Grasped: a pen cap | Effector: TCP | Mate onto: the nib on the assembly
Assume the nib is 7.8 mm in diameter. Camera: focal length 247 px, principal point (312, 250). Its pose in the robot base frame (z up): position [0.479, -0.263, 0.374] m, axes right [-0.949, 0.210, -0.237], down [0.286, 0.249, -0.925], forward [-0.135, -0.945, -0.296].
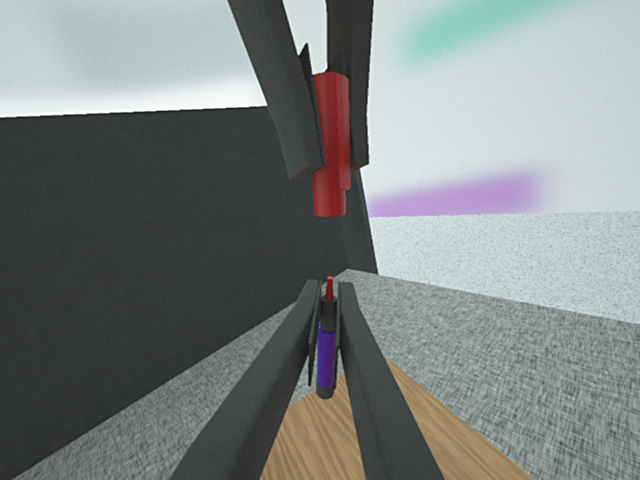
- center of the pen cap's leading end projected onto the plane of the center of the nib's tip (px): (327, 275)
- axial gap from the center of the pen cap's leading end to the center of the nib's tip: 27.6 mm
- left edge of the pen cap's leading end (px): (314, 215)
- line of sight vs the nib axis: 60°

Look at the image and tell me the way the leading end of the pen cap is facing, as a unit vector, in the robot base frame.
[0.18, 0.00, -0.98]

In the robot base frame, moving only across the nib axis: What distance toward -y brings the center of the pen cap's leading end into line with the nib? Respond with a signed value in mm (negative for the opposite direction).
-2.4

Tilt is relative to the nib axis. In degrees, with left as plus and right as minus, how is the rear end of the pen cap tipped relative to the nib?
+5°

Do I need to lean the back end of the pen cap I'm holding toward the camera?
Yes.
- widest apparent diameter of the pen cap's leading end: 31 px
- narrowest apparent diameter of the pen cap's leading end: 4 px
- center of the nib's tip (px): (330, 277)

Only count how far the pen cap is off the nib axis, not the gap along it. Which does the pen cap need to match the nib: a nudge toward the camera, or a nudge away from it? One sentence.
It needs a nudge toward the camera.

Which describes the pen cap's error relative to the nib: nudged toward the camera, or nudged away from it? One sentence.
It's nudged away from the camera.
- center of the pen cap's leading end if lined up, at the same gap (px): (332, 216)
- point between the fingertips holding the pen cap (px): (328, 171)
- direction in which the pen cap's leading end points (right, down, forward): [0.06, 0.96, 0.27]

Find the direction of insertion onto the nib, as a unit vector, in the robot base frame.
[0.22, -0.15, -0.96]
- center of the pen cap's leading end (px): (330, 214)
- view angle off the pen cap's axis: 82°
